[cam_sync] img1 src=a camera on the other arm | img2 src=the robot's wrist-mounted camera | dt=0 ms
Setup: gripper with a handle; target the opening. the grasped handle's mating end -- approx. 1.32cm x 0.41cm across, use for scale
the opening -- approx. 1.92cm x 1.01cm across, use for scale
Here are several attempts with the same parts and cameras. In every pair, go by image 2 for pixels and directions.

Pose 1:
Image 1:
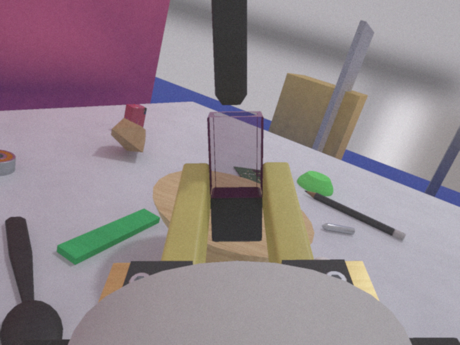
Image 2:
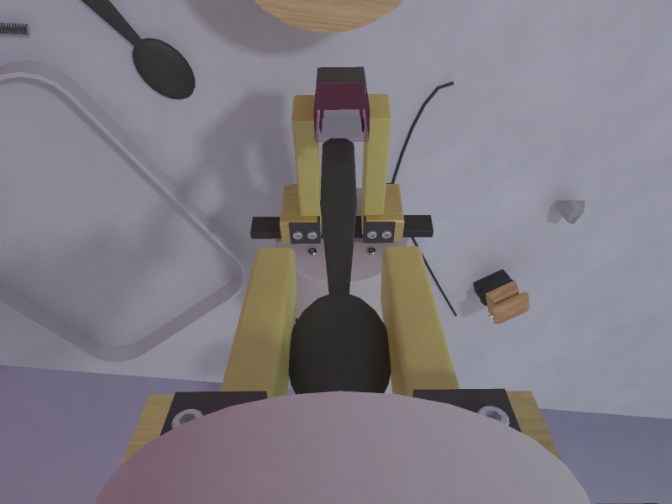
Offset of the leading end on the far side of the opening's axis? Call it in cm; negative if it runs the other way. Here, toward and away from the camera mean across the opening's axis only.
0.41

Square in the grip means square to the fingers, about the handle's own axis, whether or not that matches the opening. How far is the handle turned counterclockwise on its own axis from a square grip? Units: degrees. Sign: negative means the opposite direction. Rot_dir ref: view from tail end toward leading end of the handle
0.0

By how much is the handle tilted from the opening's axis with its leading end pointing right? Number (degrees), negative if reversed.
0.2

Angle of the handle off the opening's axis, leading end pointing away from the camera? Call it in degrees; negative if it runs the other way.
-6.2

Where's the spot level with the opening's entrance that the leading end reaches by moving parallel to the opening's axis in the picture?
[338, 136]

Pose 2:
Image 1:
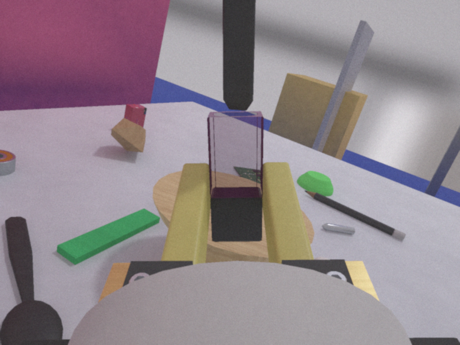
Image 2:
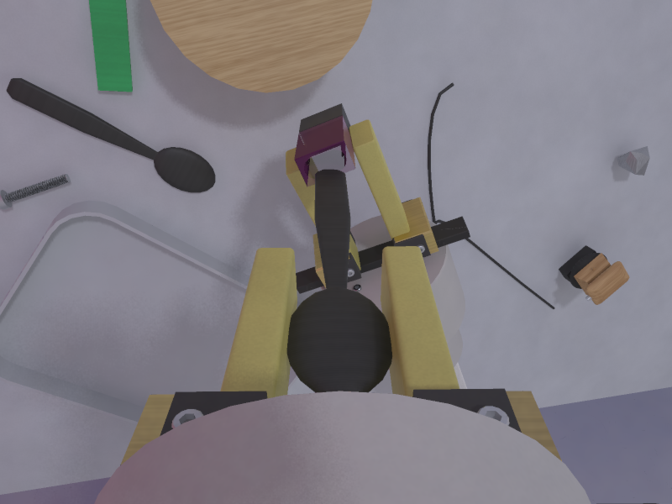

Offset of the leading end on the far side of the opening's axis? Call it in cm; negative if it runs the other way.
0.25

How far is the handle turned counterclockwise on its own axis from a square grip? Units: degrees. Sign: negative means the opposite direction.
-1.8

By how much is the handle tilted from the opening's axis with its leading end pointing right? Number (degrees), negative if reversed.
-1.5

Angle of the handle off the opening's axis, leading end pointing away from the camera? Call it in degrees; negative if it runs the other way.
-0.6

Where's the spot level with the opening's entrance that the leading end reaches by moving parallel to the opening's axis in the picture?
[330, 169]

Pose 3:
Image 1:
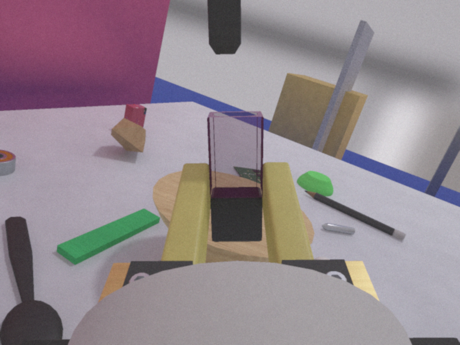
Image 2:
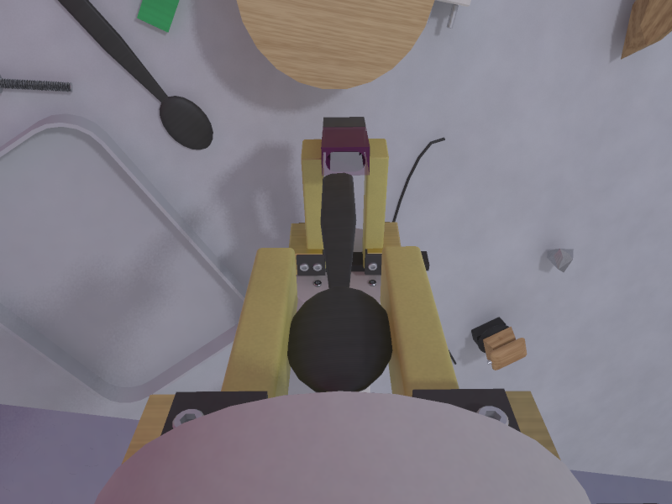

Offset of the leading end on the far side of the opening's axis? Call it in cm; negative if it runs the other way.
-0.20

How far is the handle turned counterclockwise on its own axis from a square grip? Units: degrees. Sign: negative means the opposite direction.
3.8

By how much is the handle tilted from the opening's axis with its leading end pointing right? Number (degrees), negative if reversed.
0.0

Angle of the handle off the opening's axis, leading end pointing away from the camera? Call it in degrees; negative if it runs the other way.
-2.0

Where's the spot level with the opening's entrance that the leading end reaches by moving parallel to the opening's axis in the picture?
[337, 158]
